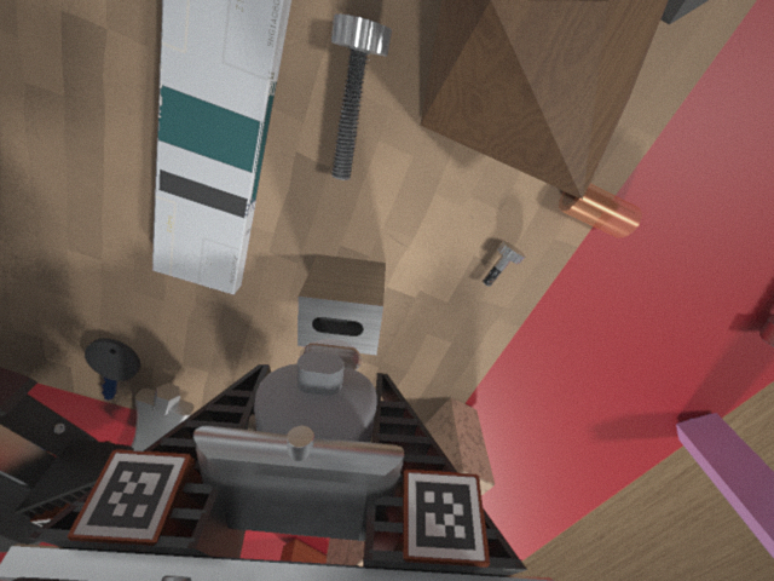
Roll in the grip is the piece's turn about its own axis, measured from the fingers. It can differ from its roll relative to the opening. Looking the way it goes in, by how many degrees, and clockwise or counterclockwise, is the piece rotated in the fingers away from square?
It's rotated 3° clockwise away from square.
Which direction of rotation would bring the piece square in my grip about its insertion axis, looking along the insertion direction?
Counterclockwise
